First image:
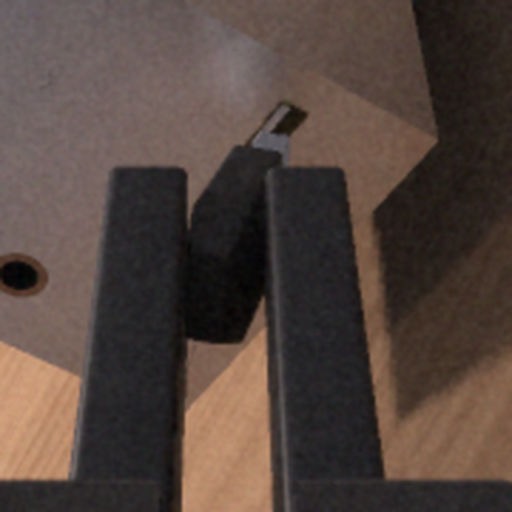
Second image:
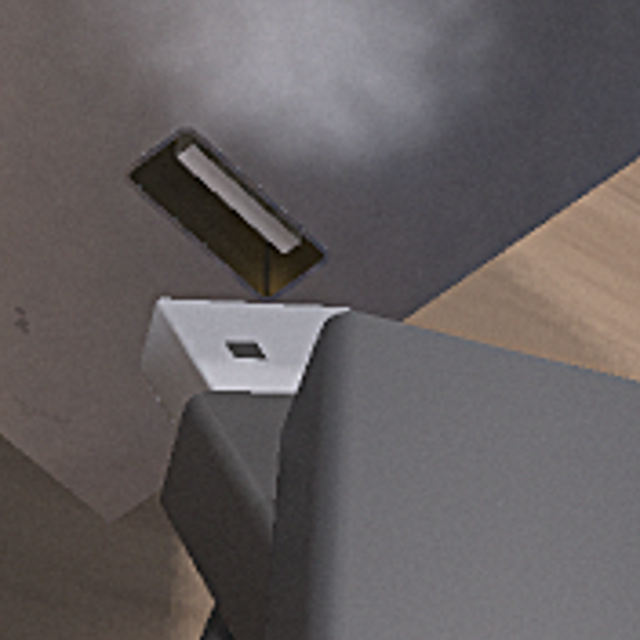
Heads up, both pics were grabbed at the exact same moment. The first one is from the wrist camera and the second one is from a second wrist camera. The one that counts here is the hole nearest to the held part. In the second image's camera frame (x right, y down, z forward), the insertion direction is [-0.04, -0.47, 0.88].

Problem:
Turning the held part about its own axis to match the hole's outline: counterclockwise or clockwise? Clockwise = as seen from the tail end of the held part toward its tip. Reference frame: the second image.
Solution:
clockwise
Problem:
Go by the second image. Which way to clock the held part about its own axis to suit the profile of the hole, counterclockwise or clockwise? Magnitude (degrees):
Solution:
32° clockwise
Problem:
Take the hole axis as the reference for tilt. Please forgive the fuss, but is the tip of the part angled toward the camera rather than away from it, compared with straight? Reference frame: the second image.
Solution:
No
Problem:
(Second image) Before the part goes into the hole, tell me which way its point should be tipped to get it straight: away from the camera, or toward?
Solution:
Toward
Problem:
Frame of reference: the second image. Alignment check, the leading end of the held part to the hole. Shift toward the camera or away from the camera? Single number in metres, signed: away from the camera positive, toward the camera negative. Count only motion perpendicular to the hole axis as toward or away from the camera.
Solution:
-0.0003
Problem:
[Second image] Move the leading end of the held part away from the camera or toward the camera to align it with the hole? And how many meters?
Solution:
0.0003 m toward
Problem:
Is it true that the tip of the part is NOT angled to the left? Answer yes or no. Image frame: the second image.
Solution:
no
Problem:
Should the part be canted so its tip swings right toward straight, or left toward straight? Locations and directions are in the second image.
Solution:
Right
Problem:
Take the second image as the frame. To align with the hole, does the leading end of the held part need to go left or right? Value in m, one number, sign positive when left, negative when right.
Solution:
+0.0014
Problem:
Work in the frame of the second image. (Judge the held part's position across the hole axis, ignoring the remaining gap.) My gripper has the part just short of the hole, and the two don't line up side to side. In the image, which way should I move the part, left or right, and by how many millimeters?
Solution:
Left, 1.4 mm
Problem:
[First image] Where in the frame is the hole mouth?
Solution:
[273, 133]
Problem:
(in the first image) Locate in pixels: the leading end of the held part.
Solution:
[273, 172]
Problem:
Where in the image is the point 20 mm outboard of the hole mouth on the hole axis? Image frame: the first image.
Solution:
[273, 225]
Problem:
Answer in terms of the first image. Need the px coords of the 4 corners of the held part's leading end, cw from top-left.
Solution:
[260, 131], [291, 135], [286, 213], [256, 209]
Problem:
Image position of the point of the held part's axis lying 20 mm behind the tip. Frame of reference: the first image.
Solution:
[241, 232]
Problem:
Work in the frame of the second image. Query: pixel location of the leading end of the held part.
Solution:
[245, 336]
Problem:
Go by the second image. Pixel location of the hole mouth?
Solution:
[227, 216]
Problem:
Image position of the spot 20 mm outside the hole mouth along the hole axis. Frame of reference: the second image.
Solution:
[215, 441]
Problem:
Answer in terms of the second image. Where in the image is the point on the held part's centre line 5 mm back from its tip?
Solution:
[275, 381]
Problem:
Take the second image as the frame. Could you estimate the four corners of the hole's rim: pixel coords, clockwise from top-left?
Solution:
[125, 175], [187, 129], [327, 256], [266, 299]
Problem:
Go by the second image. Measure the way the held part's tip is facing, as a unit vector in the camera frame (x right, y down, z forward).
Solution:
[-0.39, -0.33, 0.86]
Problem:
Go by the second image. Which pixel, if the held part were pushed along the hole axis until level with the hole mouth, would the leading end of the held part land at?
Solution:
[250, 221]
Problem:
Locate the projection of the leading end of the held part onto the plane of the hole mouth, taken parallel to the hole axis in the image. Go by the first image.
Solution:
[273, 125]
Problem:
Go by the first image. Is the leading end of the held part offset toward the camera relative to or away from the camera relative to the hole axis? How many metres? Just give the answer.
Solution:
0.0014 m toward
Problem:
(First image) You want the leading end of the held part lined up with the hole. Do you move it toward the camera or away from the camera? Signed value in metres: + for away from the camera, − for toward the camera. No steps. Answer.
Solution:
+0.0014
